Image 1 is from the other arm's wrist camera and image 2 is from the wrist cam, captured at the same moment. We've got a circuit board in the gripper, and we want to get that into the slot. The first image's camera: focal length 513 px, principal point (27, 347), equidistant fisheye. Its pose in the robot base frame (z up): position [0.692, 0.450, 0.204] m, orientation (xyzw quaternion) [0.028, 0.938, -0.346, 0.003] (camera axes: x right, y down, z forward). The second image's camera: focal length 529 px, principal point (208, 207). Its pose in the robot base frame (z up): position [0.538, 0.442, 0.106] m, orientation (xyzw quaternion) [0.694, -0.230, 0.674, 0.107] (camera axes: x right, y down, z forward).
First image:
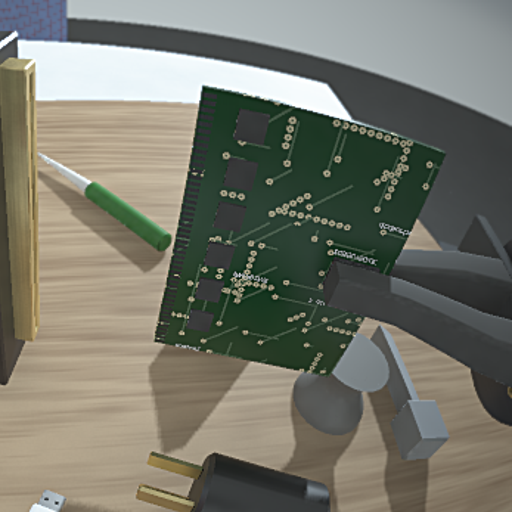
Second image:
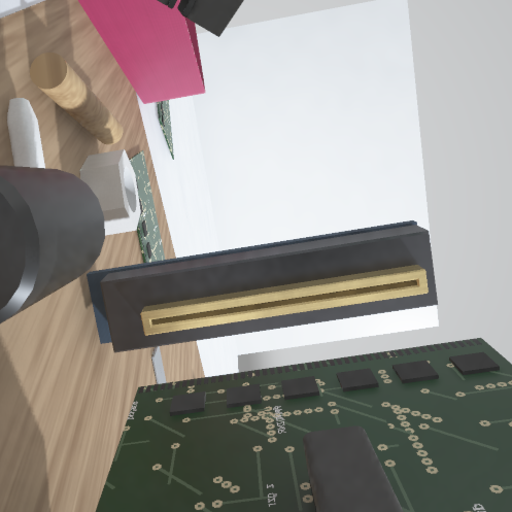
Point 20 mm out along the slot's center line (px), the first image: (99, 234)
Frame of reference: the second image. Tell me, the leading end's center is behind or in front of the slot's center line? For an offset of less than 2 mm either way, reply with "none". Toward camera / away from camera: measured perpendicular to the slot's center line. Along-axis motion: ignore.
Behind
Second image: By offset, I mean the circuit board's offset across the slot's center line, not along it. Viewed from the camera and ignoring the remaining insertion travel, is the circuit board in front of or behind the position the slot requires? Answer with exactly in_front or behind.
behind
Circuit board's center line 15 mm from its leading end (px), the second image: (315, 392)
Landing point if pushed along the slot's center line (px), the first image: (38, 209)
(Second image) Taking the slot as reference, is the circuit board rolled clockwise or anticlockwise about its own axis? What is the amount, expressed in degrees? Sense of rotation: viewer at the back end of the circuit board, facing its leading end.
0°
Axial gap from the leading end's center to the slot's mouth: 42.0 mm
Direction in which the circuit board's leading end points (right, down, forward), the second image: [0.04, -0.16, 0.99]
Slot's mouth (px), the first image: (34, 223)
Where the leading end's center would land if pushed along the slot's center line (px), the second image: (290, 314)
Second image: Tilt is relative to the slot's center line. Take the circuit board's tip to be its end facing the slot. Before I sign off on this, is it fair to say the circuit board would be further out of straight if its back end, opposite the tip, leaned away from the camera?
Yes
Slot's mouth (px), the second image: (282, 303)
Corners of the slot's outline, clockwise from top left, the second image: (156, 319), (411, 280), (412, 286), (157, 324)
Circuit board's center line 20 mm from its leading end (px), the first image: (241, 247)
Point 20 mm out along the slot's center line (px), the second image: (288, 322)
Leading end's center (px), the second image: (306, 365)
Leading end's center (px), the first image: (175, 234)
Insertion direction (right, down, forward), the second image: [0.05, -0.13, 0.99]
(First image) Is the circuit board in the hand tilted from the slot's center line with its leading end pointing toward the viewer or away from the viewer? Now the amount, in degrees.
2° toward
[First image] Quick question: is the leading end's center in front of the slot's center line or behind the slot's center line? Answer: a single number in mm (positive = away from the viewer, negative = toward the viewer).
2.4
